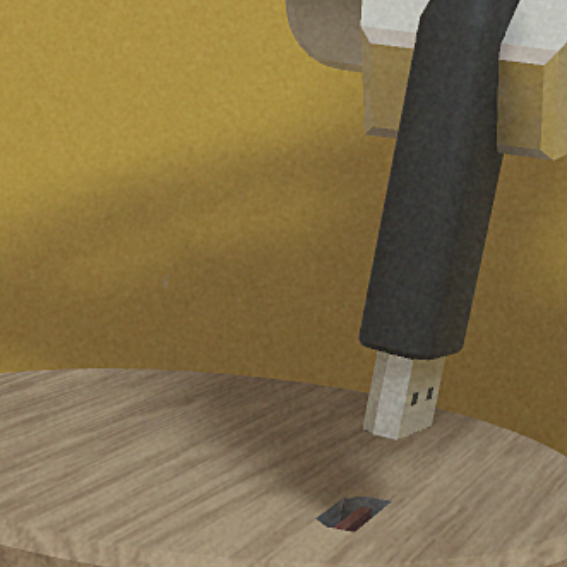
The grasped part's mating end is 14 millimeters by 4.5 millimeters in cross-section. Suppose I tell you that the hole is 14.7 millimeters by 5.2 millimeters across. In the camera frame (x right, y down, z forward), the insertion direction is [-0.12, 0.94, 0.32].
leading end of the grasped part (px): (395, 429)
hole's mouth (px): (351, 512)
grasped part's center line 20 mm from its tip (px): (432, 245)
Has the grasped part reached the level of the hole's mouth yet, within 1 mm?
no
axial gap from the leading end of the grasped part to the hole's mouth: 10.1 mm
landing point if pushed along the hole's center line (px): (384, 518)
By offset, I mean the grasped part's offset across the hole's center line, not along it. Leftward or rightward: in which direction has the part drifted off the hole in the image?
Rightward
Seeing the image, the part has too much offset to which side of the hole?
The right
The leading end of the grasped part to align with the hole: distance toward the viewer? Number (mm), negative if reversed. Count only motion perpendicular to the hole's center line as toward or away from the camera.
-1.1
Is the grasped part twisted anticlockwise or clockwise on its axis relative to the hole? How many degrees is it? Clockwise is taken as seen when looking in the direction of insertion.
clockwise, 0.9°
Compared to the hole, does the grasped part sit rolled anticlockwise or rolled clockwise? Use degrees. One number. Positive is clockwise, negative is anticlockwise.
0.9
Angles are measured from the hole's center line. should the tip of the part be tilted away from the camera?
yes
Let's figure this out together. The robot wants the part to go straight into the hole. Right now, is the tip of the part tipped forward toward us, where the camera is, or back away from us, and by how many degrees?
Forward toward us, 3.0 degrees.
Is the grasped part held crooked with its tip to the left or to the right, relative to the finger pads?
left
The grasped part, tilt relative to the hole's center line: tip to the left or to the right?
left
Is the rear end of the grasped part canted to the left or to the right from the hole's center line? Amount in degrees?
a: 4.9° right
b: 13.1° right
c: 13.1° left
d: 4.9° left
a
